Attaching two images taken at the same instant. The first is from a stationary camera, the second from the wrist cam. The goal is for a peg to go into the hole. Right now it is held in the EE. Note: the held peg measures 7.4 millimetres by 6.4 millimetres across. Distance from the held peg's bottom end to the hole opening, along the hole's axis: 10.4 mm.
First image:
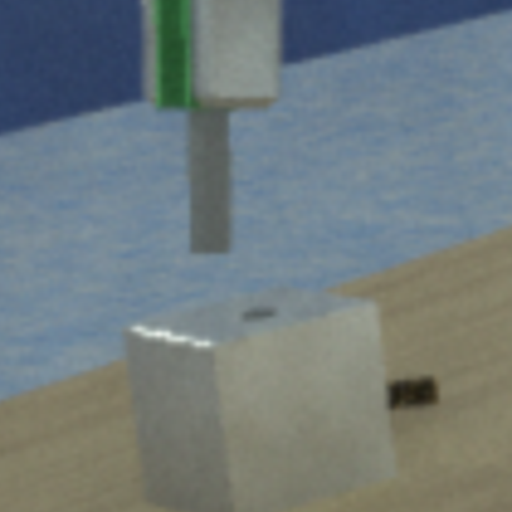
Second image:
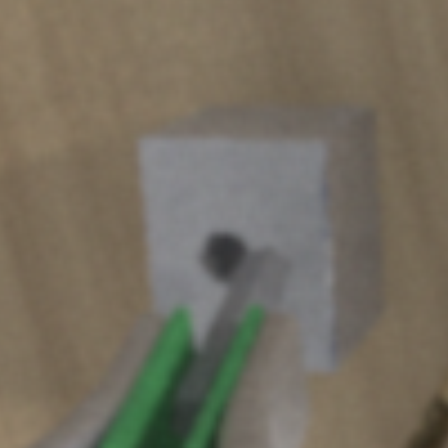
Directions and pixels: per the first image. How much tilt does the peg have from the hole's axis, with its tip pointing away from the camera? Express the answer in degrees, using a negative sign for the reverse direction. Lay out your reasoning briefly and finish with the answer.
If it were straight, the peg would be seen about 79° from end-on
It's seen about 89° from end-on
Its rear end leans 89 - 79 = 10° away from the camera, so its tip points towards the camera
Final answer: -10

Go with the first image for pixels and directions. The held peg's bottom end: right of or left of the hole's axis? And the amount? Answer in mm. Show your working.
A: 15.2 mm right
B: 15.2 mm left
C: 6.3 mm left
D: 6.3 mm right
Tip at (210, 252), hole at (255, 314)
Gap along the axis ≈ 10.4 mm
Pushed straight in, it lands at (217, 310)
Its miss has a component of 37.2 px left
Scale that way ≈ 5.86 px/mm
Offset = 37.2 / 5.86 = 6.3 mm
Final answer: C

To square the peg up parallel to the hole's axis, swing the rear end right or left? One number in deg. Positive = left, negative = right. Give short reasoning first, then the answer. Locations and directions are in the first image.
Tip at (210, 252)
20 mm back along its center line: (209, 137)
If it were straight, that would be at (195, 139)
The difference has a component of 14.1 px right
At about 5.9 px/mm, that's 14.1 / 5.9 = 2.4 mm
Its rear end leans asin(2.4 / 20) = 7° that way, so its tip points left
Final answer: 7

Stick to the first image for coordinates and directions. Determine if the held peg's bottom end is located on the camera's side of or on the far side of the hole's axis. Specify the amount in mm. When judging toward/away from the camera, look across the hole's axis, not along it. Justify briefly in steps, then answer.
The first image: tip at (210, 252), hole at (255, 314)
The second image: tip at (266, 268), hole at (226, 258)
Let g be the gap along the axis, d the offset away from the first image's camera, and s the offset to the right in the first image
s ≈ -6.3 mm
In the first image it looks 11.6 mm out along the axis: 0.98 g + 0.21 d = 11.6
In the second image it looks 4.4 mm across the axis (down is positive): 0.94 d + 0.33 s = 4.4
Solving: g = 10.4 mm, d = 6.9 mm
Final answer: far side, 6.9 mm

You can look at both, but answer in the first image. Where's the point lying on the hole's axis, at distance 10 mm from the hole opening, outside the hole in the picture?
(248, 258)

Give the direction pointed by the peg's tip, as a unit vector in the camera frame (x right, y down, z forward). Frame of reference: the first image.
[-0.01, 1.00, 0.06]

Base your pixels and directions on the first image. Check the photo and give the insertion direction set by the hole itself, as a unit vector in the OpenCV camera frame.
[0.07, 0.96, 0.26]

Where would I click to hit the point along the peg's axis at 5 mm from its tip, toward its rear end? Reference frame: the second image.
(259, 285)

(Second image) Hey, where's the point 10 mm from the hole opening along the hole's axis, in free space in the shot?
(203, 276)

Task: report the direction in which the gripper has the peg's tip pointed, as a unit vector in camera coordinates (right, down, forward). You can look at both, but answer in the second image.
[0.00, -0.48, 0.88]

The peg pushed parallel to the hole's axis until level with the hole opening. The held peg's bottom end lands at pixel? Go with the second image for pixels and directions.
(288, 250)
